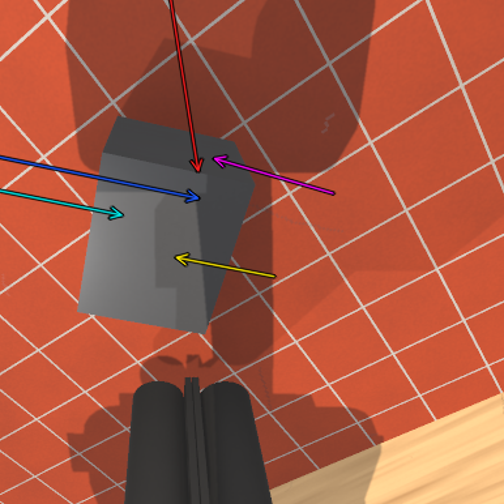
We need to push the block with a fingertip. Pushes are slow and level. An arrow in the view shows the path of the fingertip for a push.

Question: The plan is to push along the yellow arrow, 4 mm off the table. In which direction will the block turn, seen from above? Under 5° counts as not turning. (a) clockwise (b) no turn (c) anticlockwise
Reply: a
